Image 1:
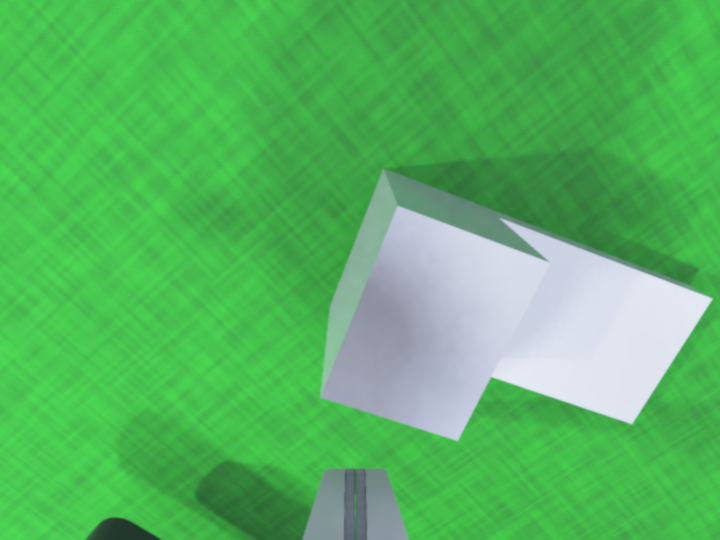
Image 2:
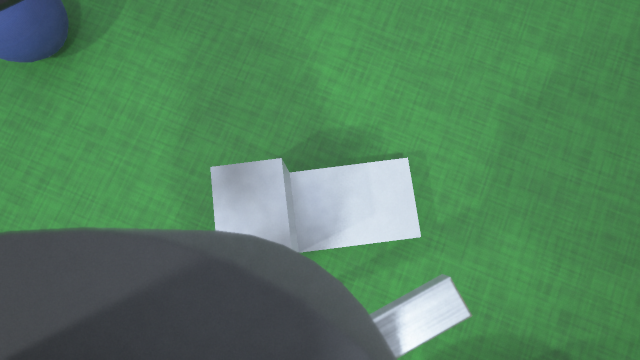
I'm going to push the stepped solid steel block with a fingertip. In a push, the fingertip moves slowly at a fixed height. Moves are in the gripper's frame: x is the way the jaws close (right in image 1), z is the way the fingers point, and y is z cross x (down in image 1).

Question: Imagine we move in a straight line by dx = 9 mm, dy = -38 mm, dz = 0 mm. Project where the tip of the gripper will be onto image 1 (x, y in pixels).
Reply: [394, 343]

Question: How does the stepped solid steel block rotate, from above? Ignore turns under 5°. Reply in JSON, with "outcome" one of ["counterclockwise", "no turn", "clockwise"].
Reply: {"outcome": "clockwise"}
